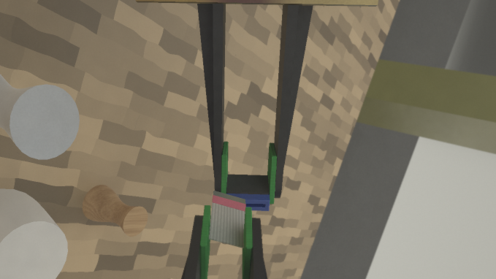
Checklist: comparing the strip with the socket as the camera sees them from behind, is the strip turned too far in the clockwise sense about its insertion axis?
Yes
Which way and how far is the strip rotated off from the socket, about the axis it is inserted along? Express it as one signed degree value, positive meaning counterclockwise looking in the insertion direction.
-16.8°
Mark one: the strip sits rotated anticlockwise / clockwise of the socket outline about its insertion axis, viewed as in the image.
clockwise
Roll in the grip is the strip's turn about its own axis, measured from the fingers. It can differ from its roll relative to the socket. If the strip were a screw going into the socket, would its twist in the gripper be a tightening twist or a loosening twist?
It would be a tightening twist of 15.4 degrees.
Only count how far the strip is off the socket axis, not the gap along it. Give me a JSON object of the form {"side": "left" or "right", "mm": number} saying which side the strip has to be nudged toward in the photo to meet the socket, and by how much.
{"side": "right", "mm": 8.4}
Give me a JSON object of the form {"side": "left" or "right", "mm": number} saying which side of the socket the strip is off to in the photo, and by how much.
{"side": "left", "mm": 8.4}
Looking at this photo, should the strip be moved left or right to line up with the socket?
It should be moved right.
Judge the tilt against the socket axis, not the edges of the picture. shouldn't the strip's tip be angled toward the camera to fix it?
yes
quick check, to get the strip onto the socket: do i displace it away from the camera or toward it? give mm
away from the camera, 7.6 mm
